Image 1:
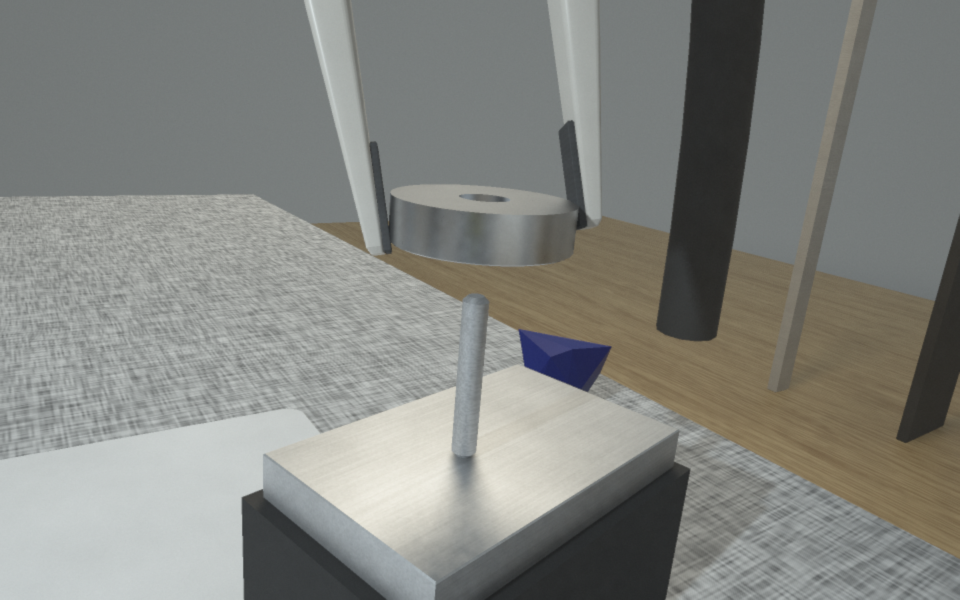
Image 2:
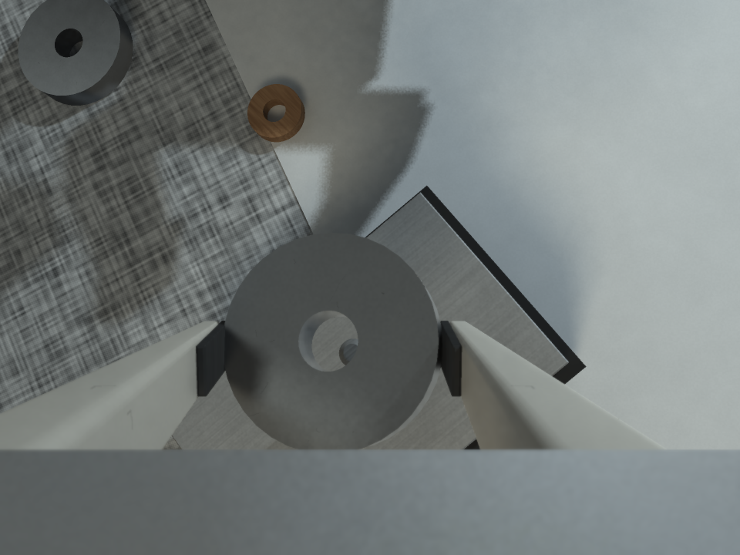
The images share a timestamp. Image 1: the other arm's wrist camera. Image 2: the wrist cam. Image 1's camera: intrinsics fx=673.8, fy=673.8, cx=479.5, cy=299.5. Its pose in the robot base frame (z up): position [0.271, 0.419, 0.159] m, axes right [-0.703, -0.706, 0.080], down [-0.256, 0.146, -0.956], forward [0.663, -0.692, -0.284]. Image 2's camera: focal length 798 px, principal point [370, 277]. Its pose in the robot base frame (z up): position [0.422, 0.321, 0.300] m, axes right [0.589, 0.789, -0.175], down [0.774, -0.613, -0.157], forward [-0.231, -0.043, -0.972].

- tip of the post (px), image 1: [476, 295]
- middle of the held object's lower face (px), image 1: [481, 243]
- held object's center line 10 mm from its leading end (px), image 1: [484, 204]
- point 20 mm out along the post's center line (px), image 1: [482, 219]
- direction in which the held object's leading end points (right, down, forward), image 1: [-0.08, 0.96, 0.29]
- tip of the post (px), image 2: [351, 352]
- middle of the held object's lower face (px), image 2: [339, 345]
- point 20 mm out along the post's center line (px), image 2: [333, 346]
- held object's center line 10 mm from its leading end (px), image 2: [329, 341]
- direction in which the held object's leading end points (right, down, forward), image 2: [0.17, 0.16, 0.97]
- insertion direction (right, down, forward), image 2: [0.18, 0.16, 0.97]
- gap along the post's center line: 14.0 mm
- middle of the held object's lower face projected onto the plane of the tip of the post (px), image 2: [351, 349]
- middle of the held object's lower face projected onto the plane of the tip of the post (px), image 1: [476, 296]
